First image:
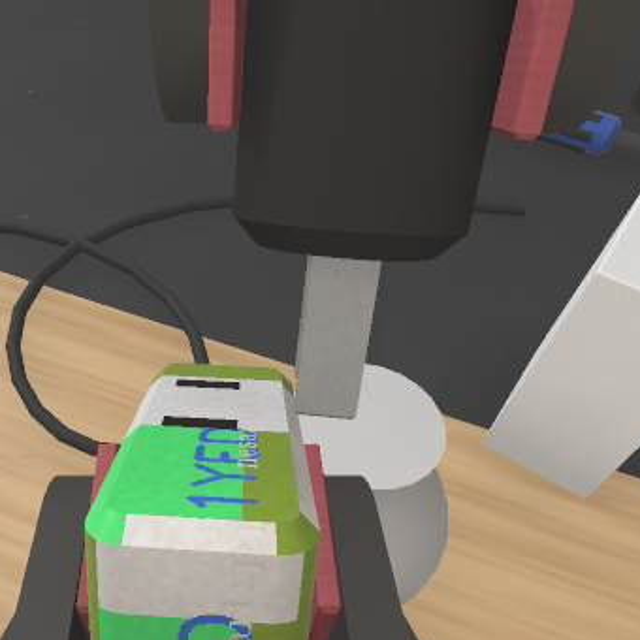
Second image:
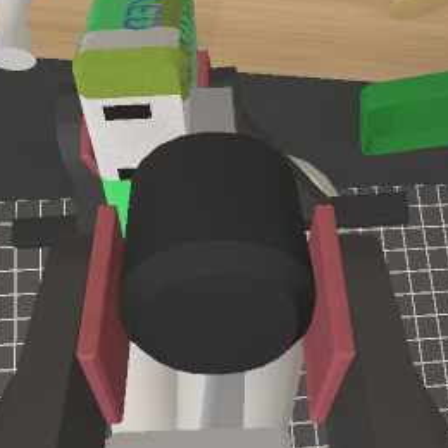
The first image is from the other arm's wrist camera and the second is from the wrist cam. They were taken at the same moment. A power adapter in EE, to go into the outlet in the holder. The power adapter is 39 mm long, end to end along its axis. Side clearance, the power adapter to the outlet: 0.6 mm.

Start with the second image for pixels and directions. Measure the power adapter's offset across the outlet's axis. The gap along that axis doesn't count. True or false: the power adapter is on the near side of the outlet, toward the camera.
True
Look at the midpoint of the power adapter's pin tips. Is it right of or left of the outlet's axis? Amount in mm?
Right, 12 mm
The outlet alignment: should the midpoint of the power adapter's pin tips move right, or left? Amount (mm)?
Left, 12 mm
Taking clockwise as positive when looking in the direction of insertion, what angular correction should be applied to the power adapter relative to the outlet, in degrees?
-4°
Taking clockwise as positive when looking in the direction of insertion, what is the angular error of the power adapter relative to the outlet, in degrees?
4°
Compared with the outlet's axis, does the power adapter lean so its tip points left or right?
Left
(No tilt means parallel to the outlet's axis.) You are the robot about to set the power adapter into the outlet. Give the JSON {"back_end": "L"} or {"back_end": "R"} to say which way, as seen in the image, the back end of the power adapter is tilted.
{"back_end": "R"}
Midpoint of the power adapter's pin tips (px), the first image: (321, 396)
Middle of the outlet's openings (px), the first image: (204, 401)
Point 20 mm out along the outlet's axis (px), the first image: (210, 205)
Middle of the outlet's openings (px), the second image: (133, 144)
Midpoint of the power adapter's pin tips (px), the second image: (210, 124)
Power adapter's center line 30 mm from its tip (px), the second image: (216, 266)
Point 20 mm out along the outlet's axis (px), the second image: (119, 230)
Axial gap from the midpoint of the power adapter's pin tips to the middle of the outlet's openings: 0 mm
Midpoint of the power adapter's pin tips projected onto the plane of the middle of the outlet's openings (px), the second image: (210, 123)
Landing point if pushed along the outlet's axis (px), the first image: (321, 398)
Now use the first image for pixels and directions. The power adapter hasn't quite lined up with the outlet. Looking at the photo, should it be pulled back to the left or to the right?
It should be pulled back to the left.
